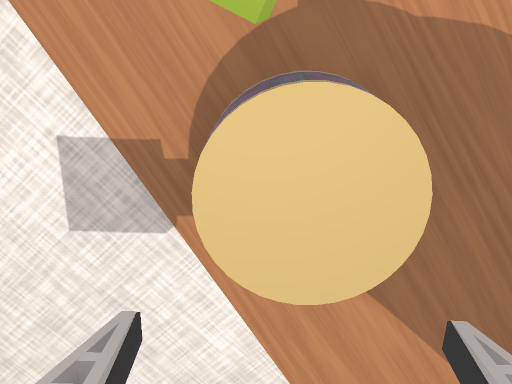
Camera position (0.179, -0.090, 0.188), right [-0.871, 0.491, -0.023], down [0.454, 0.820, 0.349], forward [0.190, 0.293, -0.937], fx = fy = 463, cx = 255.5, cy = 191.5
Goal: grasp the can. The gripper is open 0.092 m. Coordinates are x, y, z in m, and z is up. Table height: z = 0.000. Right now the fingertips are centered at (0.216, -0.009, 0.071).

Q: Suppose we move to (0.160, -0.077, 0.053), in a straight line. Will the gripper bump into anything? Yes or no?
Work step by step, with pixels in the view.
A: Path of the gripper's tip: (292, 330) to (352, 27)
Height above the table: 0.071 m to 0.053 m
Nothing is in the way.
Answer: No
